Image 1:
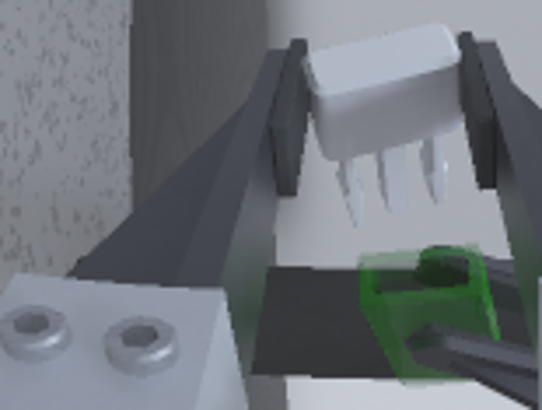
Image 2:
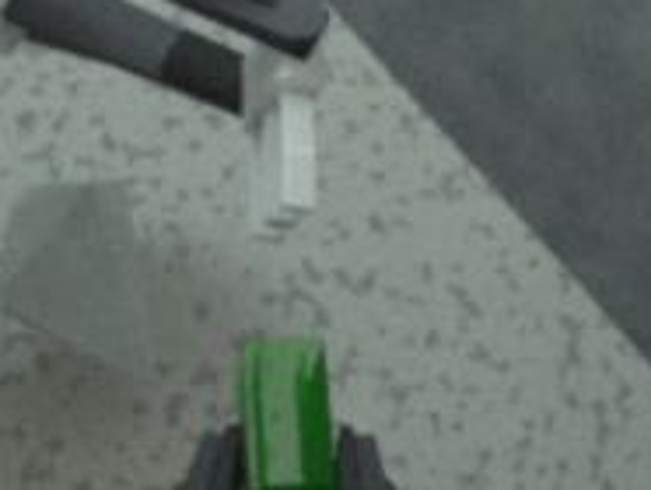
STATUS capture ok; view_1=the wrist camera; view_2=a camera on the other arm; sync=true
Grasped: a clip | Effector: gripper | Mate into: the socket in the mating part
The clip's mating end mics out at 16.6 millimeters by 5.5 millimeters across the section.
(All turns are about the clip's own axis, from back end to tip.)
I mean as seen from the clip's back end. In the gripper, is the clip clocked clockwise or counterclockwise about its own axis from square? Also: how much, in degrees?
counterclockwise, 15 deg
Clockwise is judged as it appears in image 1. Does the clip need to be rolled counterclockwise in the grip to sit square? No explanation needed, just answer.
no
